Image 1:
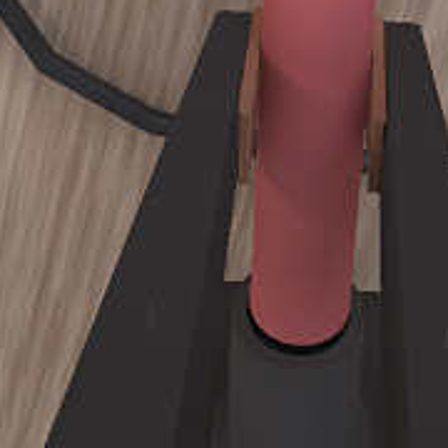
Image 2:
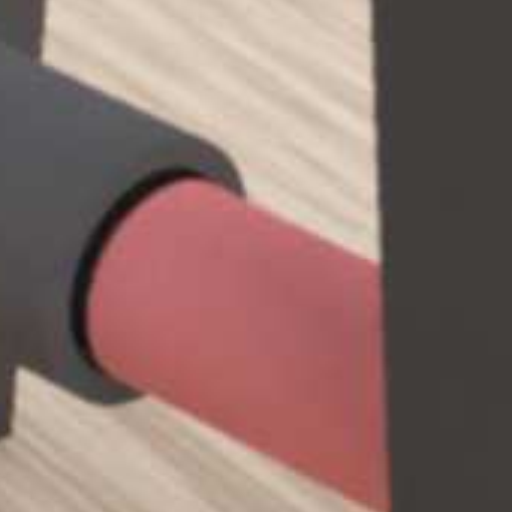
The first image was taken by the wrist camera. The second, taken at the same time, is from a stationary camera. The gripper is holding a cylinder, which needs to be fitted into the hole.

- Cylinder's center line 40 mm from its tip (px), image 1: [317, 30]
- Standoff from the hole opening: 0 mm
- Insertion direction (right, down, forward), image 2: [-0.68, -0.36, 0.64]
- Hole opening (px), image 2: [148, 272]
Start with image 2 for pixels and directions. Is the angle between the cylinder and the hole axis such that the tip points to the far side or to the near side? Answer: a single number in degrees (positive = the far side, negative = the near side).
0.2
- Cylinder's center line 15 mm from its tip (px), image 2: [348, 373]
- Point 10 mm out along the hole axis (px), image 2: [280, 337]
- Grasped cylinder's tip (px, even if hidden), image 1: [299, 309]
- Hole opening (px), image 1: [298, 310]
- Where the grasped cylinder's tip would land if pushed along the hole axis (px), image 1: [299, 310]
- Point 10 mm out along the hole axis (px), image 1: [302, 246]
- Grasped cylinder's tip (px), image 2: [149, 274]
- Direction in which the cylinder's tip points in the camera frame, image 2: [-0.68, -0.36, 0.64]
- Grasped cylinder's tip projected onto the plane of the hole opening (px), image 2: [147, 273]
